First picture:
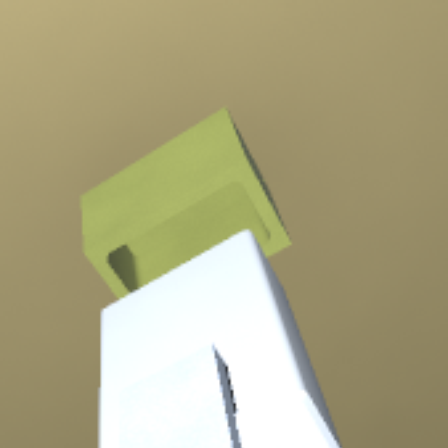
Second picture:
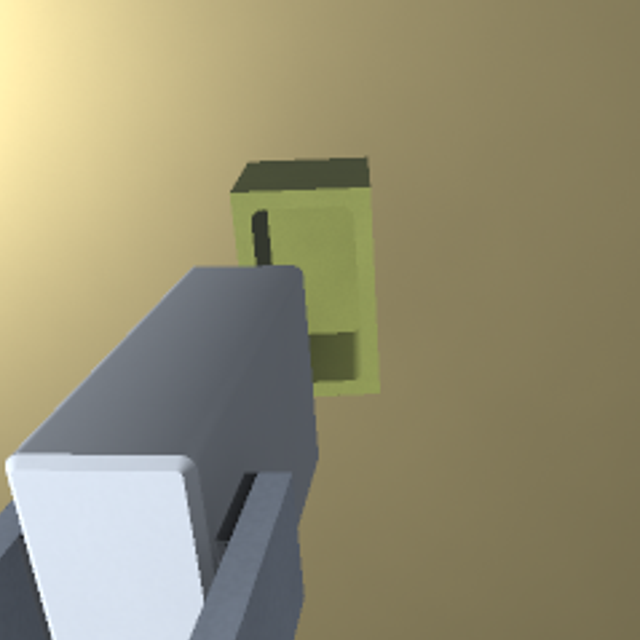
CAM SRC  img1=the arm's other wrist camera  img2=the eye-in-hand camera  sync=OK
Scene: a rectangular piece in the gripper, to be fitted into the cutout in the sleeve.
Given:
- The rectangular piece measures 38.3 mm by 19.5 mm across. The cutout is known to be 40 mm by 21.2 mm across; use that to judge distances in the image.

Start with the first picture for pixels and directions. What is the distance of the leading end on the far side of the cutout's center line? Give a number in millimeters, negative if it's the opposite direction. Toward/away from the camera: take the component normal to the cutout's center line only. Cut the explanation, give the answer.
-7.1

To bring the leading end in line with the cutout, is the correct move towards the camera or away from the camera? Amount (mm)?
away, 7.1 mm
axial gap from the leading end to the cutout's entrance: 34.0 mm

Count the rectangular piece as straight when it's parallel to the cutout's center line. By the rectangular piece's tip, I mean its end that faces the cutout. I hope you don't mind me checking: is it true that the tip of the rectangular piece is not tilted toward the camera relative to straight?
Yes

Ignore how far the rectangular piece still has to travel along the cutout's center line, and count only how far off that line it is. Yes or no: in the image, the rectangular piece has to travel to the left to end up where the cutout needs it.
No
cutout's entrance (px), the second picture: (309,299)
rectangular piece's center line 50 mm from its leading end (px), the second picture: (166,541)
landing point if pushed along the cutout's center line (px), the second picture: (275,300)
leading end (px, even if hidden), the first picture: (191,301)
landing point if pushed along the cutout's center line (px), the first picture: (175,227)

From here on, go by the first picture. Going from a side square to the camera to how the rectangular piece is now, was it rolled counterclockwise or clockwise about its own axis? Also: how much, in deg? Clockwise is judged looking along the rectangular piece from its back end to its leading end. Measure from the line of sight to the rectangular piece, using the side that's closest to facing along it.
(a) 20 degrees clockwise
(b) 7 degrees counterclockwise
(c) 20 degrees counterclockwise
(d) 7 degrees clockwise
c
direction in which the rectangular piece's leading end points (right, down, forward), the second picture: [0.05, -0.42, 0.91]
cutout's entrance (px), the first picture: (188,248)
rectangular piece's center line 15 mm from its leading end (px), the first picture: (197,335)
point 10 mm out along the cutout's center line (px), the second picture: (307,316)
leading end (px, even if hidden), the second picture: (258,367)
